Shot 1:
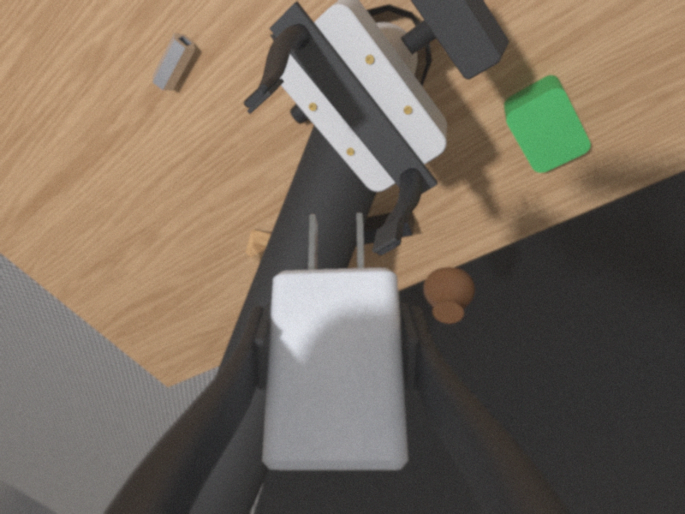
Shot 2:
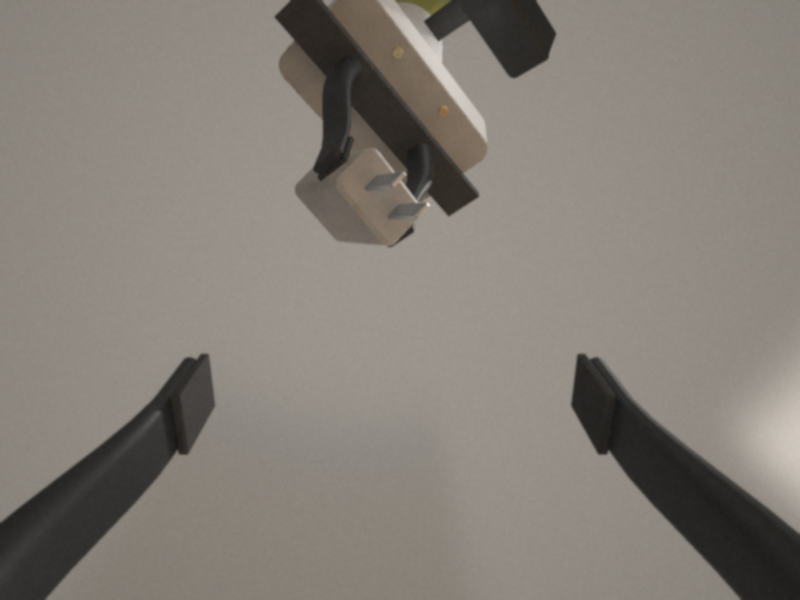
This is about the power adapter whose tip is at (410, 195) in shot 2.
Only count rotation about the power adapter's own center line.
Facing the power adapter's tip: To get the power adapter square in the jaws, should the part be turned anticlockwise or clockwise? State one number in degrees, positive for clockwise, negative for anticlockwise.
-4
